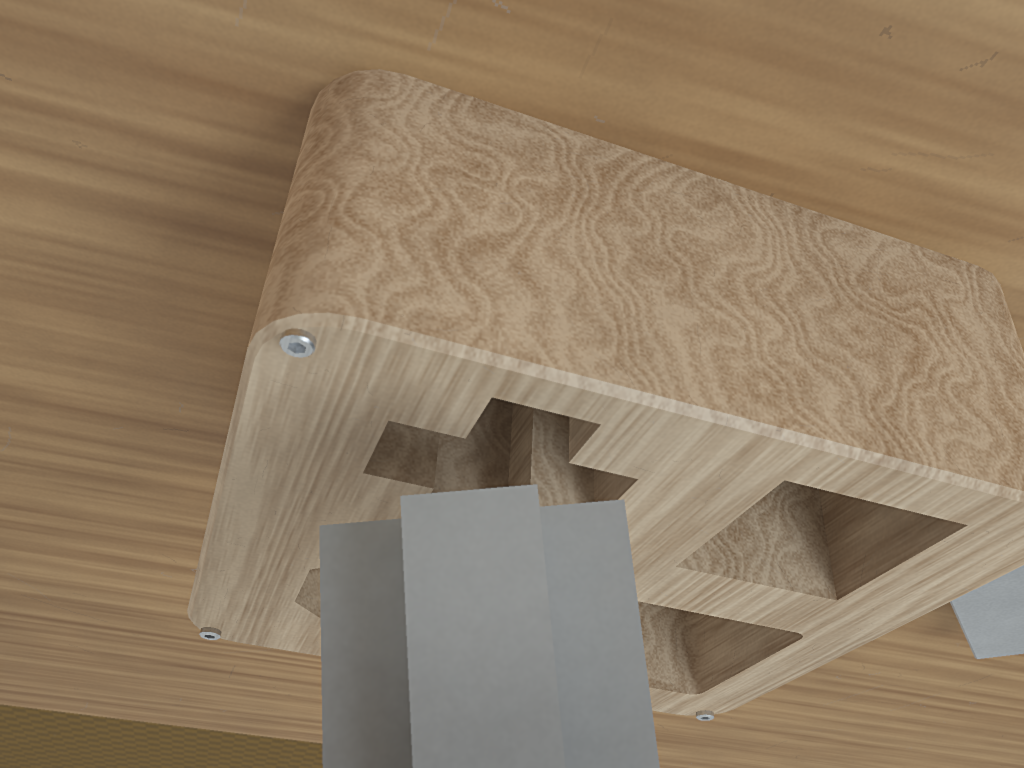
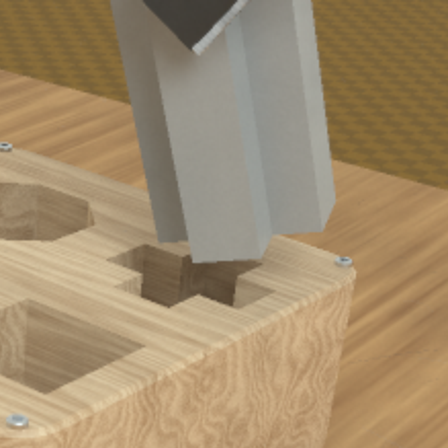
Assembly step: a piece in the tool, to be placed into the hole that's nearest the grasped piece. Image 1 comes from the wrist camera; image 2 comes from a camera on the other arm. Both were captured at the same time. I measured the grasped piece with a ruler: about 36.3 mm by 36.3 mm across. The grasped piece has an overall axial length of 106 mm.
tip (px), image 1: (474, 525)
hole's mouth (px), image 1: (499, 476)
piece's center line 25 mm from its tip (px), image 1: (490, 736)
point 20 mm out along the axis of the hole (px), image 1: (491, 608)
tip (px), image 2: (246, 222)
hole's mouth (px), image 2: (190, 275)
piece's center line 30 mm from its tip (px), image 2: (224, 86)
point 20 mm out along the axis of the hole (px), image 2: (200, 187)
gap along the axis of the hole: 13.4 mm
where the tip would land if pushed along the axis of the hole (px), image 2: (238, 280)
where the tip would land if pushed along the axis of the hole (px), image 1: (481, 435)
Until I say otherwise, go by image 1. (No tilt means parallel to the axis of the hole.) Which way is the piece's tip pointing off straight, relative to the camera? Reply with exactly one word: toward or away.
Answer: toward
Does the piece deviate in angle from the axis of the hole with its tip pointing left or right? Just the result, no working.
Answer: left
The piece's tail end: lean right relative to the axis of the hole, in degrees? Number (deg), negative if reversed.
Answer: 8
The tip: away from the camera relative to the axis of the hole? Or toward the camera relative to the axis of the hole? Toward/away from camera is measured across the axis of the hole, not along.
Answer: toward
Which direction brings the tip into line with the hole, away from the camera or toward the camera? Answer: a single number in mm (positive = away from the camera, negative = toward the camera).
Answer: 10.5
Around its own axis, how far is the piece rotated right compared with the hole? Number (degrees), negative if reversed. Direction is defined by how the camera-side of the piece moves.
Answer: -21
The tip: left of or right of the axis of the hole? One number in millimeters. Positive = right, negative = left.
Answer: -2.8
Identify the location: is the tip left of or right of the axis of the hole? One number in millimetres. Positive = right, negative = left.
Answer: -2.8
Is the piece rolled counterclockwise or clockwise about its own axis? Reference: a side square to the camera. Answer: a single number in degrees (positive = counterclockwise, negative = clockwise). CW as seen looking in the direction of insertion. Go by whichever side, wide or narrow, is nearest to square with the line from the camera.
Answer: 1
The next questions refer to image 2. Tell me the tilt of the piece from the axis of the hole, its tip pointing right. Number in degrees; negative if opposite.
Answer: 16
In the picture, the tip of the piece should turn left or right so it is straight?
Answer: left
